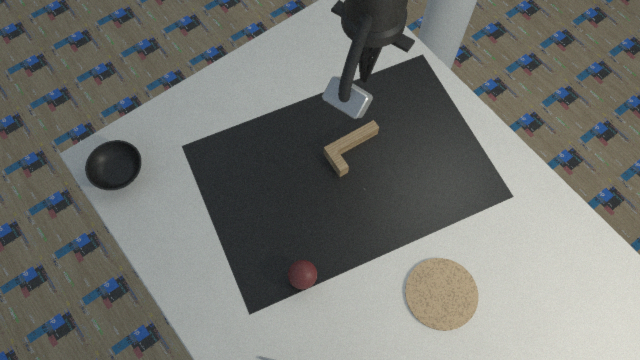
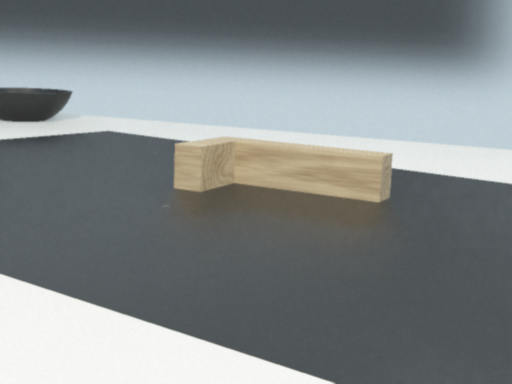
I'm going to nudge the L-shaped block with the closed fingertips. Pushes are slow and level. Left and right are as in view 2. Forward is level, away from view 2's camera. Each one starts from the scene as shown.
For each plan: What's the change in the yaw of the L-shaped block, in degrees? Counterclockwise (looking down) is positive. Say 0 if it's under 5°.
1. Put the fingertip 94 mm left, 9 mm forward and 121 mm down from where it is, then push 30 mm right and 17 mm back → 11
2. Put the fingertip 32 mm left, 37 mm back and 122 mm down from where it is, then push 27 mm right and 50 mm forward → 42
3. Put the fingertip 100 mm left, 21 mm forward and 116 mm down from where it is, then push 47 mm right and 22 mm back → 0
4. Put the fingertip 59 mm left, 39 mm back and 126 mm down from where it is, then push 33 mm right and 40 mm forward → 22
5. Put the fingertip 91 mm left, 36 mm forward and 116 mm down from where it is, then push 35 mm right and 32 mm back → 0
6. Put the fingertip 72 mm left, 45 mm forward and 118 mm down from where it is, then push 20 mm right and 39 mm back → 14
